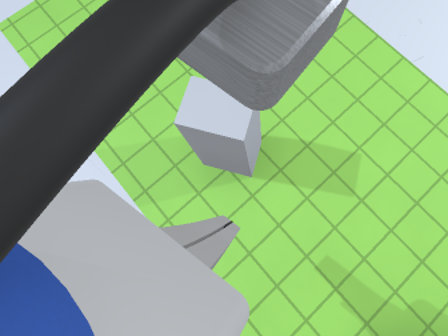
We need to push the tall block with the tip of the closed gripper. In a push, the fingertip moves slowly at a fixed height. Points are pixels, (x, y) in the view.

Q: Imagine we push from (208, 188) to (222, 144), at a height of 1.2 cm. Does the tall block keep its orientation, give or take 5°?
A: No
